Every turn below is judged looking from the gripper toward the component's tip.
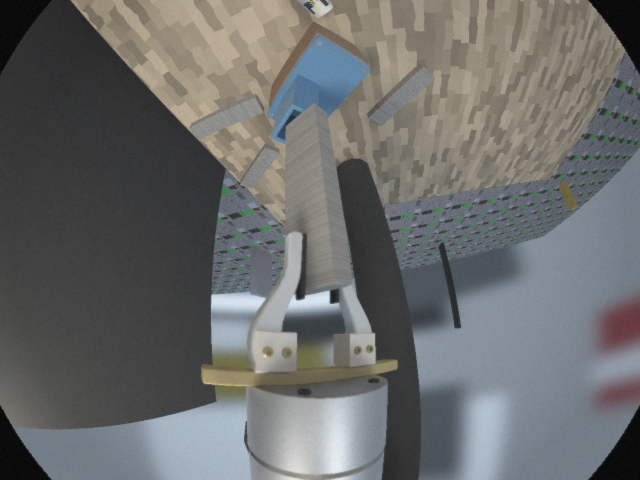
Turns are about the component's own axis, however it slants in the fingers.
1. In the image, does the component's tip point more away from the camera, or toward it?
away
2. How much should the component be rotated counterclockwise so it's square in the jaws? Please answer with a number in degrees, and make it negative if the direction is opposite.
15
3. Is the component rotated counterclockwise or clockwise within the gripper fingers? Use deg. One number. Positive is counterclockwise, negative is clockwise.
-15
